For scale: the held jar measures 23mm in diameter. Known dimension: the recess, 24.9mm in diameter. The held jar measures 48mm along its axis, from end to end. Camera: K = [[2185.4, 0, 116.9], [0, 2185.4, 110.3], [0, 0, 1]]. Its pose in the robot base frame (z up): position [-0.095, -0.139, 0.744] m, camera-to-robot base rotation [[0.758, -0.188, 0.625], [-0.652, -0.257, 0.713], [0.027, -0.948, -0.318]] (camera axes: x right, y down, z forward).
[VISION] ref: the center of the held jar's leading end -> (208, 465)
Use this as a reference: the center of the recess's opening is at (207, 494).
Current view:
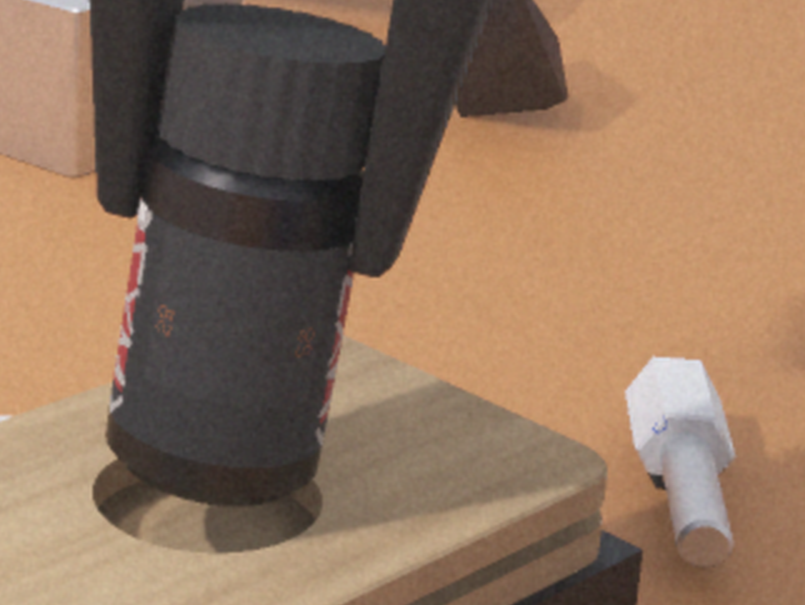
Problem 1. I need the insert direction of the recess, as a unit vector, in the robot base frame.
[0.00, 0.00, -1.00]
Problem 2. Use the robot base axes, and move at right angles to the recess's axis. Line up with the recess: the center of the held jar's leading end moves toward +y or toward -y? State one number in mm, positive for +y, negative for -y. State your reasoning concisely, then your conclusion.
Move to the right ≈ 0.0 mm, along [0.72, -0.70, 0.00]
Move further from the camera ≈ 0.7 mm, along [0.70, 0.72, 0.00]
y: 0.0 × -0.7 + 0.7 × 0.72 = 0.5 mm
Answer: 0.5
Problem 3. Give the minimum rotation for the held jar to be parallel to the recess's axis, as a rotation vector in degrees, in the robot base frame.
[-2, -7, 0]
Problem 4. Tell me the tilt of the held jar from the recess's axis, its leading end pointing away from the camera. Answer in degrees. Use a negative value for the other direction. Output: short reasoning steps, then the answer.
If it were straight, the held jar would be seen about 62° from end-on
It's seen about 65° from end-on
Its upper end leans 65 - 62 = 3° further from the camera, so its leading end points nearer to the camera
Answer: -3
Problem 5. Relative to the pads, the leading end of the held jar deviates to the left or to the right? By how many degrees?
0°
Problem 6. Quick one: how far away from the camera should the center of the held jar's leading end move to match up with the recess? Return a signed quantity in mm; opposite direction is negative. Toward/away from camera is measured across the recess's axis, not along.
0.7
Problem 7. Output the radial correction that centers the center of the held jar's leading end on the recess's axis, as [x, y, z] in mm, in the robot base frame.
[0.5, 0.5, 0.0]
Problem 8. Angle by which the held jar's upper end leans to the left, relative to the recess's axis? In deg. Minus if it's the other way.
-6
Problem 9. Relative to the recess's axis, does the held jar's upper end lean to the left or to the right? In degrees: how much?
6° right
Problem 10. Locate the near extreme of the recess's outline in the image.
(204, 553)
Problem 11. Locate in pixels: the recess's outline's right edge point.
(322, 500)
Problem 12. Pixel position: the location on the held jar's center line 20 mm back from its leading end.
(237, 291)
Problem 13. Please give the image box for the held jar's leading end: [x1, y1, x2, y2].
[121, 426, 295, 506]
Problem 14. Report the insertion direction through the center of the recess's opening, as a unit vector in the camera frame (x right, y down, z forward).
[-0.03, 0.95, 0.32]
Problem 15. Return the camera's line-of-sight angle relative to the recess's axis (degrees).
62
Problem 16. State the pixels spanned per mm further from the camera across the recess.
4.5
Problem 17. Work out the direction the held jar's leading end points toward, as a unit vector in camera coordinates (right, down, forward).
[-0.14, 0.95, 0.27]
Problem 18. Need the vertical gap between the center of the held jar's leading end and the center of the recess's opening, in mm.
3.9
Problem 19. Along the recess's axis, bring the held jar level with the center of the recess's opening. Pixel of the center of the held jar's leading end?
(207, 497)
